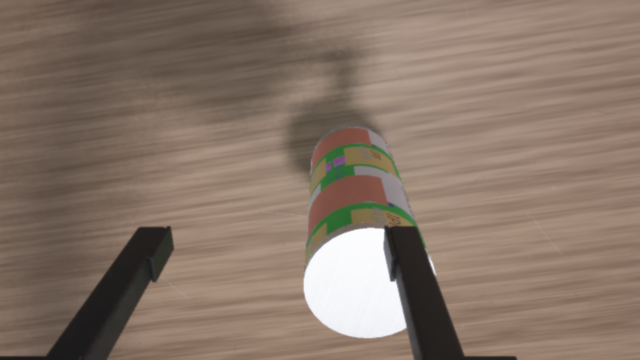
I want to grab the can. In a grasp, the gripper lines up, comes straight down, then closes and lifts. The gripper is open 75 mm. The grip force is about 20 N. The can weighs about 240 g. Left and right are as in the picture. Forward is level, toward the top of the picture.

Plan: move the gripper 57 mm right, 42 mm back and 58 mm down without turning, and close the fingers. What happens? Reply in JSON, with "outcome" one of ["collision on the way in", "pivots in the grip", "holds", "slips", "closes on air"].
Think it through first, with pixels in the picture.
Open fingertips: (329, 251) and (478, 251)
Their height above the table: 87 mm
Way in: a finger hits the can at (327, 304).
Answer: {"outcome": "collision on the way in"}

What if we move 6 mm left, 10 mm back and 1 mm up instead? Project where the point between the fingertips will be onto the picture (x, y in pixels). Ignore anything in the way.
(261, 261)

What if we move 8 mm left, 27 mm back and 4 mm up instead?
(259, 306)

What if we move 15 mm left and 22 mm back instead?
(240, 287)

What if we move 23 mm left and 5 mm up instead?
(210, 244)

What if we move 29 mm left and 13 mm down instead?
(204, 219)

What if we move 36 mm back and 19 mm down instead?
(284, 289)

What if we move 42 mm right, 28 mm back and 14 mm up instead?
(396, 325)
